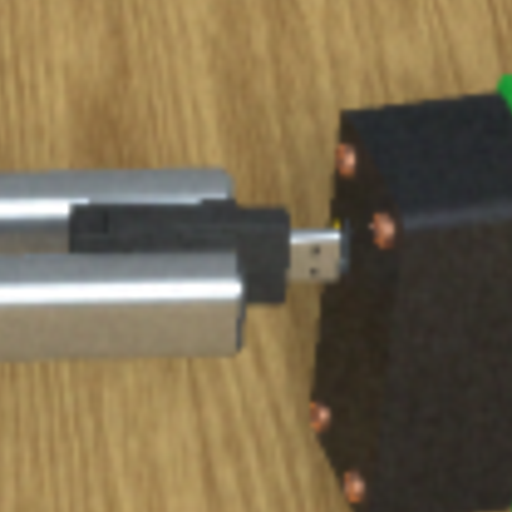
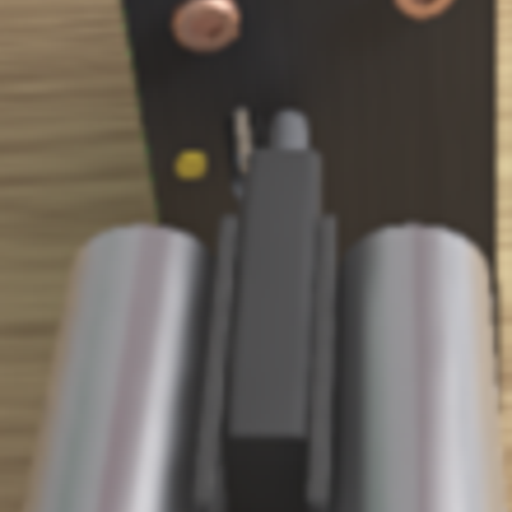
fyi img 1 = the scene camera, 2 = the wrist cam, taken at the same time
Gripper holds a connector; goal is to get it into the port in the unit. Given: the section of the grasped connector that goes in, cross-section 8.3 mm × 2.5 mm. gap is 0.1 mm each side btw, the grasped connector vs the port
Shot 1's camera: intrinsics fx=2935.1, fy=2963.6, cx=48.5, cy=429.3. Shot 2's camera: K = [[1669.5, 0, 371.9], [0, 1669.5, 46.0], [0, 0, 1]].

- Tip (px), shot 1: (339, 254)
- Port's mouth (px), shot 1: (345, 245)
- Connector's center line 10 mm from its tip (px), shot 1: (264, 256)
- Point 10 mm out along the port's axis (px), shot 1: (274, 255)
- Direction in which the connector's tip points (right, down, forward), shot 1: [1.00, -0.02, 0.03]
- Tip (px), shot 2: (289, 153)
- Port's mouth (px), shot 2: (246, 154)
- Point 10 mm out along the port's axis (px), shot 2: (266, 245)
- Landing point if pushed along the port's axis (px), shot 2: (285, 136)
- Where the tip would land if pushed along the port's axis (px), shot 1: (353, 252)

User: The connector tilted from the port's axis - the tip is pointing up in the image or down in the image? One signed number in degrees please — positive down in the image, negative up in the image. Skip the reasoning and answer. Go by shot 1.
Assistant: 6.3

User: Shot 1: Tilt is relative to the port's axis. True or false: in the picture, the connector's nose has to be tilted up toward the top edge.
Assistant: True

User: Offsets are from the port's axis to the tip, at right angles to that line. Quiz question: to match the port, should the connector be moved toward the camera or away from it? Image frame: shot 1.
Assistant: Away from it

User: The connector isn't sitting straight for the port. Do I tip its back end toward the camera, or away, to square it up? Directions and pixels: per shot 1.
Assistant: Toward

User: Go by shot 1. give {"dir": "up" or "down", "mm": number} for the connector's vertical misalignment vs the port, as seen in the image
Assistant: {"dir": "down", "mm": 1}

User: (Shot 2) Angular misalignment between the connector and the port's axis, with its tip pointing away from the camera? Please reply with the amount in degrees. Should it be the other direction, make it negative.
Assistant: 0.0
